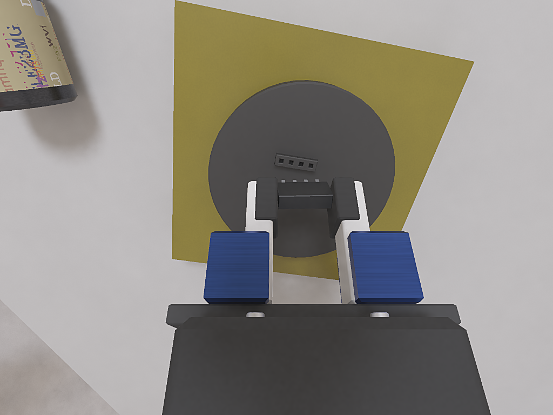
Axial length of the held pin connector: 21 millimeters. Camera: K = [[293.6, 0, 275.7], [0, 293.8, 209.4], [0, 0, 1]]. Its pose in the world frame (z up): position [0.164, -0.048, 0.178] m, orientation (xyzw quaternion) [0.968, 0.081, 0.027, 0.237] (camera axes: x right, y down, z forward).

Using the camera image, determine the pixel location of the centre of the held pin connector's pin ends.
(299, 181)

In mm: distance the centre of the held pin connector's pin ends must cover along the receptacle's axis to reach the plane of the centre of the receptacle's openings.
17.8 mm

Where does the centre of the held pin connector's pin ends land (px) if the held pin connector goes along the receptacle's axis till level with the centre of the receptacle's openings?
(296, 168)

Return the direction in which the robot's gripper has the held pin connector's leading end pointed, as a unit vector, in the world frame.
[-0.03, 0.03, -1.00]

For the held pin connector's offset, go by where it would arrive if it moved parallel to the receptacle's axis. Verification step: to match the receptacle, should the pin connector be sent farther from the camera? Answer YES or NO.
NO

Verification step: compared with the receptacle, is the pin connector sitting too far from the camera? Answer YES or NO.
YES

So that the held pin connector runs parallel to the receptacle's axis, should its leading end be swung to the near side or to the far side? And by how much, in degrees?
2 degrees to the far side

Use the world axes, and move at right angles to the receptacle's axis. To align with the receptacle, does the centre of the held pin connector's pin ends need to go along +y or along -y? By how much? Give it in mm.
2.2 mm +y

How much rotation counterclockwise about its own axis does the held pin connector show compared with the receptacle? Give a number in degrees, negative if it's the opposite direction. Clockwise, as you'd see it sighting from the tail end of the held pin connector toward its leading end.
10

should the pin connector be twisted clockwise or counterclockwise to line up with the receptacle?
clockwise

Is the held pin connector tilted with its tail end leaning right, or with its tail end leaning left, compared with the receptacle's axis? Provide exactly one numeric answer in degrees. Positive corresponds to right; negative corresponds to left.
1

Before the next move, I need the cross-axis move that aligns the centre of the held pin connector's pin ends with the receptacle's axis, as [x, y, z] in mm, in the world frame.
[-0.8, 2.2, 0.0]

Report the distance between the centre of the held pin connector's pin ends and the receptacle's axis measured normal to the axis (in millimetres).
2.4
